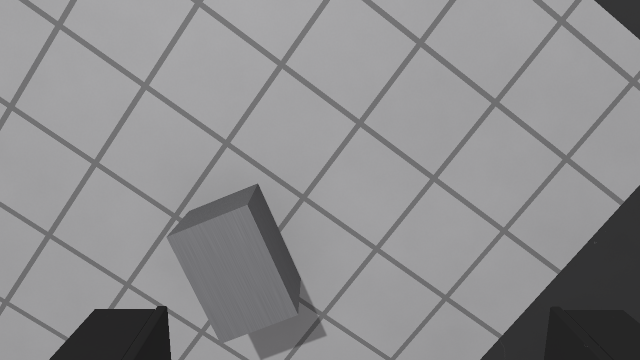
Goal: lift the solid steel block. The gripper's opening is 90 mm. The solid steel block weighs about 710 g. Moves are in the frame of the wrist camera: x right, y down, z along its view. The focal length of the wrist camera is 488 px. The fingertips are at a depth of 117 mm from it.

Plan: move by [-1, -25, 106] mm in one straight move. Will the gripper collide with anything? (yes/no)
yes
